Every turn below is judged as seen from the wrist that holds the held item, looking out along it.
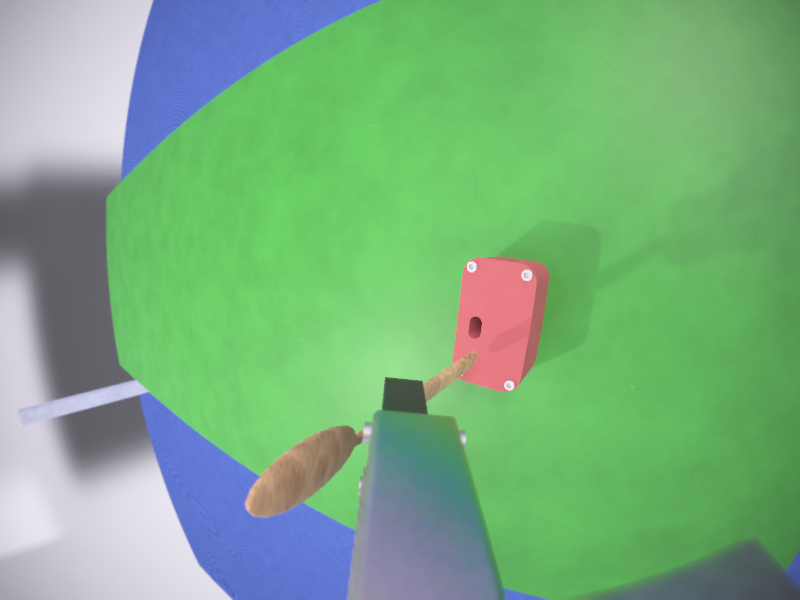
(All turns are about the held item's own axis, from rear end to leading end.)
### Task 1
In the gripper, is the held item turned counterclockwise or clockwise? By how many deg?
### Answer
clockwise, 10°

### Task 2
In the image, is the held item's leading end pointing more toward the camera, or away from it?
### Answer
away
